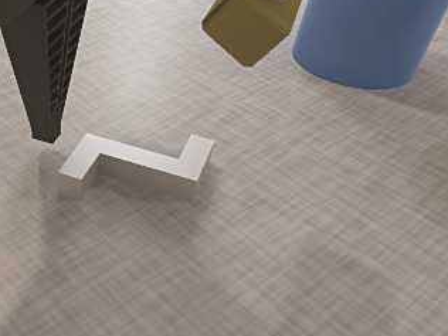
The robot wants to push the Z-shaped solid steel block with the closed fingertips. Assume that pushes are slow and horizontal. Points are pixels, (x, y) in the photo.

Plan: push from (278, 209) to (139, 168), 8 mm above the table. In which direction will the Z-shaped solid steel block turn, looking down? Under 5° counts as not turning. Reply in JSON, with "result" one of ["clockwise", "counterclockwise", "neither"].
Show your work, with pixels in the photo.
In the photo, it goes mostly left.
The center of mass is at (137, 166).
The push's line passes through the center of mass.
Pushing left, through the center of mass, slides it with almost no turn.
Answer: {"result": "neither"}
